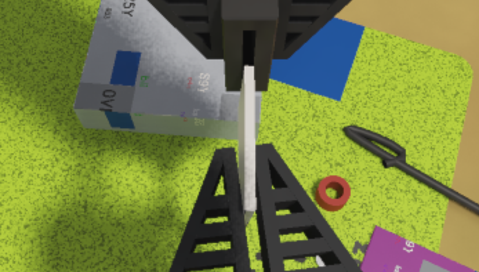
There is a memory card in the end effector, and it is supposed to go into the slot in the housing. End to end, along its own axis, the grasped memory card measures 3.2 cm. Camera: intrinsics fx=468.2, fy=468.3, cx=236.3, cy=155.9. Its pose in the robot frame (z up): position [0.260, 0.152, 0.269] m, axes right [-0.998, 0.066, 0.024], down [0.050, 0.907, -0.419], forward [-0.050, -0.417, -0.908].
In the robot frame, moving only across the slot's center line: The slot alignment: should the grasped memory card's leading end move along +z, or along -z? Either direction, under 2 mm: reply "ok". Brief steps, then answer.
Move right ≈ 0.7 mm, along [-1.00, 0.07, 0.05]
Move to the far side ≈ -13.5 mm, along [-0.06, -0.14, -0.99]
z: 0.7 × 0.05 + -13.5 × -0.99 = 13.4 mm
=> +z
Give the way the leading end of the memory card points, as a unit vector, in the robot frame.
[-0.06, -0.99, 0.14]
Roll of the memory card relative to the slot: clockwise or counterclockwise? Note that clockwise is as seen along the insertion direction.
clockwise
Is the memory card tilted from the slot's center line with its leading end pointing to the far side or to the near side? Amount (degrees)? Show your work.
Leading end at (245, 88)
30 mm back along its center line: (246, 211)
If it were straight, that would be at (246, 211)
The difference has a component of 0.0 px to the far side
At about 0.78 px/mm, that's 0.0 / 0.78 = 0.0 mm
Its back end leans asin(0.0 / 30) = 0° that way
=> 0 degrees
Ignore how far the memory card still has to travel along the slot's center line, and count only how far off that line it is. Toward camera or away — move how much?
13.5 mm toward the camera.
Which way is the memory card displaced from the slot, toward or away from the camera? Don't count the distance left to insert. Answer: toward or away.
away
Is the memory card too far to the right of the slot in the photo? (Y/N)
N
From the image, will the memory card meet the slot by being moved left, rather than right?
No
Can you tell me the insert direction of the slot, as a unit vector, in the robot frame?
[-0.06, -0.99, 0.14]
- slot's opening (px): (248, 61)
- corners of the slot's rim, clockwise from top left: (242, 30), (256, 30), (252, 85), (241, 85)
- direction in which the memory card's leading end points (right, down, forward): [0.00, -0.96, 0.29]
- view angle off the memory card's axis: 65 degrees
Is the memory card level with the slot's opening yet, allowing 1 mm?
yes
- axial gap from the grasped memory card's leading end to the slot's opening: 0.1 mm
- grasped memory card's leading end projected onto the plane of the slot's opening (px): (245, 88)
